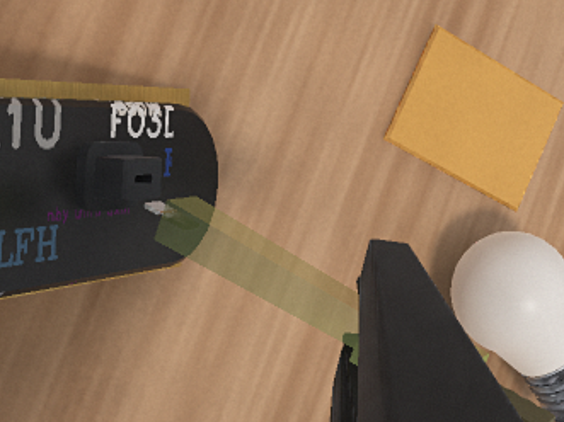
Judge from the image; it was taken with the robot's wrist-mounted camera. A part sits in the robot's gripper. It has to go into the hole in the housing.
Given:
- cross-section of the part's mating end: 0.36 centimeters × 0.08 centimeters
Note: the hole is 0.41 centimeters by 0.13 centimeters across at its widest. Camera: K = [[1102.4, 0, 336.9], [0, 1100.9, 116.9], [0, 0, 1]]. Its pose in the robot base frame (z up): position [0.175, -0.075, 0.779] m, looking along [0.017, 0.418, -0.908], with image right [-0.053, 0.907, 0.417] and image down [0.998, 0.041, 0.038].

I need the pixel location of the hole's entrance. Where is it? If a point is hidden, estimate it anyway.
[144, 179]
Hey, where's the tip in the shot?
[152, 204]
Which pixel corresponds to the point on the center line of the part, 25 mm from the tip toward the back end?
[290, 283]
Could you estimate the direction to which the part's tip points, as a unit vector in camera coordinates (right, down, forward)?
[-0.81, -0.39, 0.44]
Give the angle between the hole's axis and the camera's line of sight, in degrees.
52
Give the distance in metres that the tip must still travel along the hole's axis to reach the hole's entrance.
0.0029 m
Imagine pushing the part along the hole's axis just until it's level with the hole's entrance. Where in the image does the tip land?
[135, 202]
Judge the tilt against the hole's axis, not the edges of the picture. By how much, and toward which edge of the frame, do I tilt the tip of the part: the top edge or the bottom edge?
19° toward the bottom edge
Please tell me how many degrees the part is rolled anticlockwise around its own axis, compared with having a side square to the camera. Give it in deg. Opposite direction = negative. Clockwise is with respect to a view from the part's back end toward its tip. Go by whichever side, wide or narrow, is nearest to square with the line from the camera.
22
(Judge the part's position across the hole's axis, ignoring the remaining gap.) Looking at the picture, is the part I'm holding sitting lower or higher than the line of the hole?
lower
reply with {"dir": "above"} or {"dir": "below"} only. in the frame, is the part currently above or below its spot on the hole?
{"dir": "below"}
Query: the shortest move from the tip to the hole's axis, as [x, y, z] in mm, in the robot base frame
[-3.3, 1.4, -1.0]
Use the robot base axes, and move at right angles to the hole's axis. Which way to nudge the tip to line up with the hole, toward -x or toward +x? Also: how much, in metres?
0.0033 m -x
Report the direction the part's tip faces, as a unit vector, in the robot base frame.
[-0.33, -0.56, -0.76]
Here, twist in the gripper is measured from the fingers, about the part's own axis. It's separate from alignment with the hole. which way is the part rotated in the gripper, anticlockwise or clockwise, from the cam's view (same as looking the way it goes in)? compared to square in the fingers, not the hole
clockwise
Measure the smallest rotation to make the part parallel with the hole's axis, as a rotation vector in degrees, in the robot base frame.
[0, -16, 12]
